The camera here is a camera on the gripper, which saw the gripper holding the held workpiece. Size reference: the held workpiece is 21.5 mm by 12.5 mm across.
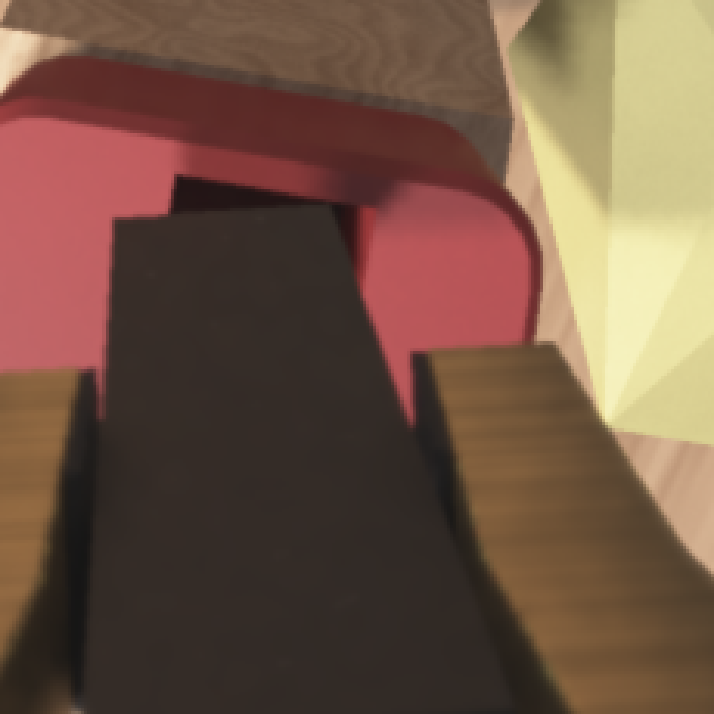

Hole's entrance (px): (265, 253)
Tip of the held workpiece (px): (224, 275)
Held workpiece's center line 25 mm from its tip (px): (238, 376)
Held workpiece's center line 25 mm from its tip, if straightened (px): (222, 350)
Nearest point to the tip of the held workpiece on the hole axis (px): (267, 287)
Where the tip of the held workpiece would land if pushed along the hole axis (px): (224, 242)
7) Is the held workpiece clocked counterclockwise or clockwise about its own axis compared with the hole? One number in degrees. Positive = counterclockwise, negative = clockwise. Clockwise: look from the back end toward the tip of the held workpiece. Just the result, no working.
13
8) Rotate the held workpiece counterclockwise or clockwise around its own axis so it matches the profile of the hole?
Clockwise
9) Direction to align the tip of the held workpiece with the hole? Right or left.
Right
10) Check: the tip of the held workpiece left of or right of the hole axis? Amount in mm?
4.3 mm left
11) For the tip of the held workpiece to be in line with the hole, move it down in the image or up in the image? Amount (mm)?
1.2 mm down
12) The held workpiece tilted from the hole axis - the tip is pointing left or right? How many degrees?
3 degrees left
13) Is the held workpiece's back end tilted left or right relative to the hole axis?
Right
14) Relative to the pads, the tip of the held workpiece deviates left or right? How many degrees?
3 degrees left
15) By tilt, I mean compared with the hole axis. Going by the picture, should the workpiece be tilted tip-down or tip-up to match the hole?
tip-down
